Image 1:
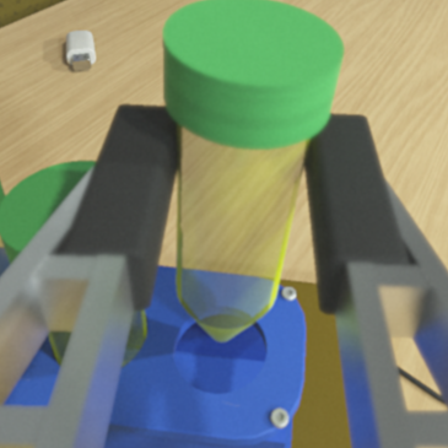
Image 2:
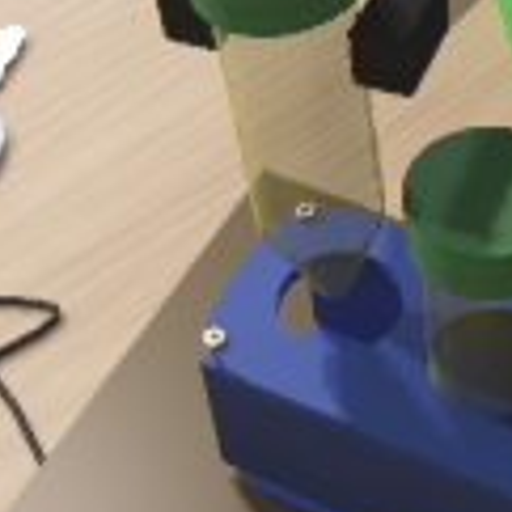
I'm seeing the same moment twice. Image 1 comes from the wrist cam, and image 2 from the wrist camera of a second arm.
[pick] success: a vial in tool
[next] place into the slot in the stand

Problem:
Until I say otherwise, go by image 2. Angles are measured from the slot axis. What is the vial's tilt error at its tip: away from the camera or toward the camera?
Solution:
The tip is off by 3.0° toward the camera.
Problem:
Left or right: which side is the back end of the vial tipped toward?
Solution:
Left
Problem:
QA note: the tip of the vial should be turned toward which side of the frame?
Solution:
Left
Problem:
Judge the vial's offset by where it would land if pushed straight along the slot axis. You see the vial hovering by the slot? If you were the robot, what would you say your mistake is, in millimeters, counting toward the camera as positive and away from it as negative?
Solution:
+0.9 mm
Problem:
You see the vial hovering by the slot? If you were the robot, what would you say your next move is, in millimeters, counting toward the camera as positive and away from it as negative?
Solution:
-0.9 mm
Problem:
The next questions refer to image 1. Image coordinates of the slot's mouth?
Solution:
(220, 346)
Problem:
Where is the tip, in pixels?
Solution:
(221, 331)
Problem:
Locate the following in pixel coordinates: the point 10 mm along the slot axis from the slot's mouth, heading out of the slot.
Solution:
(221, 325)
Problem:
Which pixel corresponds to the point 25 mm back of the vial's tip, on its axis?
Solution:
(228, 273)
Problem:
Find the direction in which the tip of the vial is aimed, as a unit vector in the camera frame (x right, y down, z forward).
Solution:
[-0.12, 0.78, 0.61]
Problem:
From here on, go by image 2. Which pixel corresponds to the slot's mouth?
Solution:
(339, 300)
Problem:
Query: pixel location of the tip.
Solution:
(334, 286)
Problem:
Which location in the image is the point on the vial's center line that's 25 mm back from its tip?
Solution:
(318, 196)
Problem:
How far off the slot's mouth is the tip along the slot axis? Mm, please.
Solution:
5.6 mm
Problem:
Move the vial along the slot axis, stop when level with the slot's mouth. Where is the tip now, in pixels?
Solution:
(336, 304)
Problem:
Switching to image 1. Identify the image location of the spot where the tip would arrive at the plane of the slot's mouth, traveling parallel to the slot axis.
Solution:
(221, 343)
